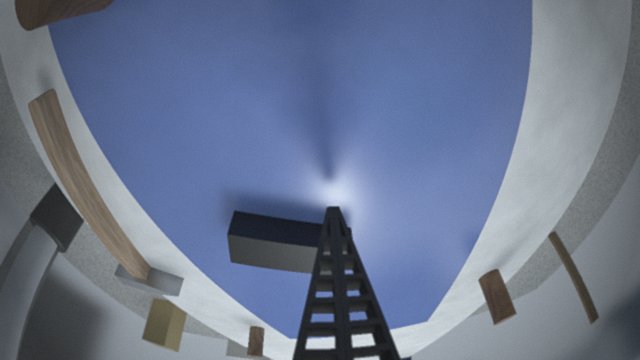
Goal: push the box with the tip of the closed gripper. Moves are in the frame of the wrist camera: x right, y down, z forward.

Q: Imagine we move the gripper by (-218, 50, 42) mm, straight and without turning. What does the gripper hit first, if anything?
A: The box

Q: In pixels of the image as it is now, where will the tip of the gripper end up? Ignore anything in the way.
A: (120, 243)

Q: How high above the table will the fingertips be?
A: 8 mm
